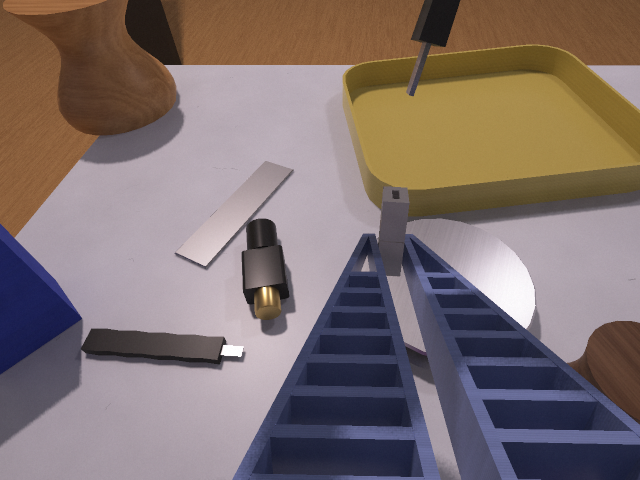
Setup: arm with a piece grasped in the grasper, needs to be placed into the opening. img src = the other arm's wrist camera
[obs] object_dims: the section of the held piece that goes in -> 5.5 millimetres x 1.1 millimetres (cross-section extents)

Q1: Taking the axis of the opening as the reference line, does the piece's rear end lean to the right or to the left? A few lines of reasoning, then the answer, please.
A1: Leading end at (409,94)
10 mm back along its center line: (425,48)
If it were straight, that would be at (414,46)
The difference has a component of 10.5 px to the right
At about 4.63 px/mm, that's 10.5 / 4.63 = 2.3 mm
Its rear end leans asin(2.3 / 10) = 13° that way, so its leading end points to the left
=> Right
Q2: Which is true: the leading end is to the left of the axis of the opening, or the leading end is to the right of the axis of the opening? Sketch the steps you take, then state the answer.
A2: Leading end at (409,94), opening at (395,194)
Gap along the axis ≈ 27.5 mm
Pushed straight in, it lands at (397,202)
Its miss has a component of 2.8 px to the right
Scale that way ≈ 3.71 px/mm
Offset = 2.8 / 3.71 = 0.8 mm
=> Right
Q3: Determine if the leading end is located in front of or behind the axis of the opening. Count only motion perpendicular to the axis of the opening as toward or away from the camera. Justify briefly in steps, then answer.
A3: Leading end at (409,94), opening at (395,194)
Gap along the axis ≈ 27.5 mm
Pushed straight in, it lands at (397,202)
Its miss has a component of 8.3 px toward the viewer
Scale that way ≈ 1.41 px/mm
Offset = 8.3 / 1.41 = 5.9 mm
=> In front
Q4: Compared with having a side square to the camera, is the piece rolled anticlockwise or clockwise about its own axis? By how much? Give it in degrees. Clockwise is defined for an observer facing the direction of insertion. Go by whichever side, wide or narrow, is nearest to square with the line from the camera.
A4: 9 degrees anticlockwise
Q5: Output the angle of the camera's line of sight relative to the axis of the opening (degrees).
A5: 68
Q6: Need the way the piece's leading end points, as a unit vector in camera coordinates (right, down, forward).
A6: [-0.24, 0.85, 0.46]
